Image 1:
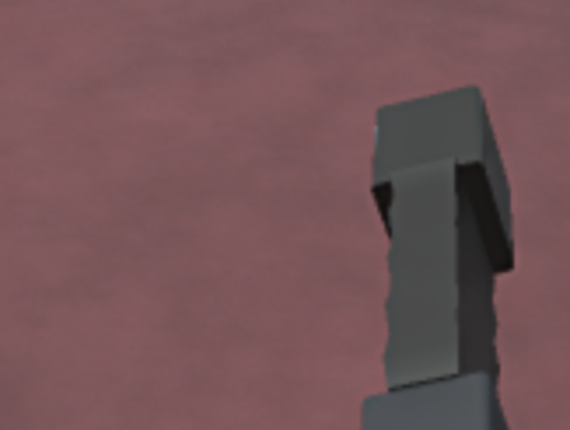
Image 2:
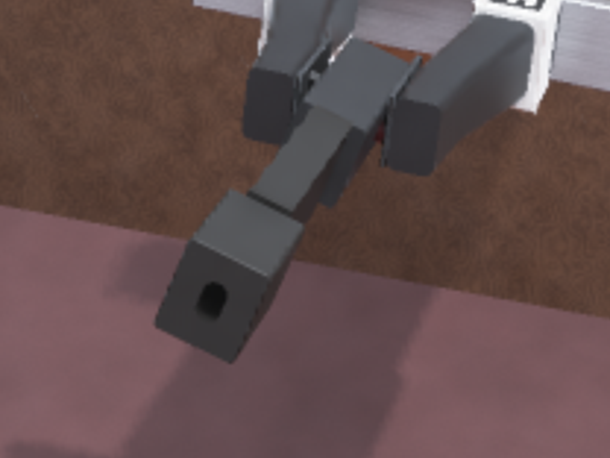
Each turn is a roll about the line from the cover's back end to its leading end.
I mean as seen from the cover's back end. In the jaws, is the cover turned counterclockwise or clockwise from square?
counterclockwise
